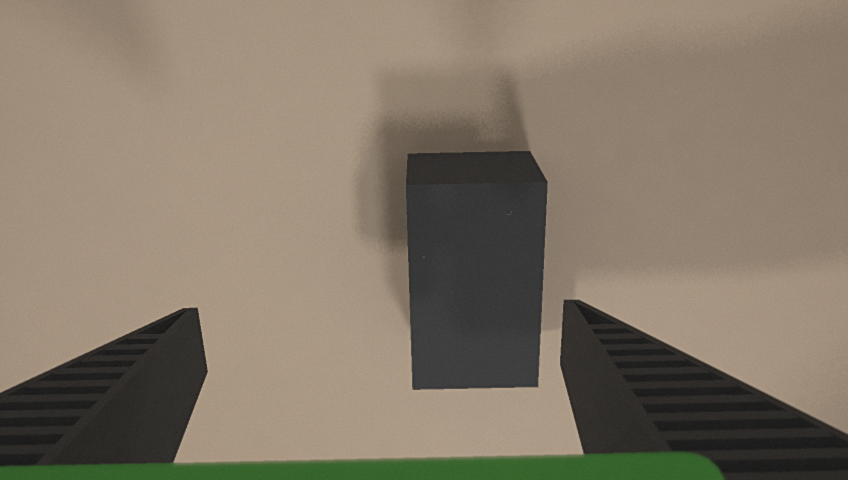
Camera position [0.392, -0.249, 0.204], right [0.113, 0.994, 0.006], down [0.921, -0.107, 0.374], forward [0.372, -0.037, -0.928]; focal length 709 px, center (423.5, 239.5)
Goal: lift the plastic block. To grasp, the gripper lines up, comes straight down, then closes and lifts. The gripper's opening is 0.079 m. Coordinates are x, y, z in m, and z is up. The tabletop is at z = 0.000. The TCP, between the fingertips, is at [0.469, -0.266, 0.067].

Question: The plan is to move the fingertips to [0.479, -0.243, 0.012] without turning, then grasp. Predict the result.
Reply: It's held firmly, and lifts cleanly.

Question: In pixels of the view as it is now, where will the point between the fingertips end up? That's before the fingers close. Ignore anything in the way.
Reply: [472, 264]

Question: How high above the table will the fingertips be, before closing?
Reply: 0.012 m
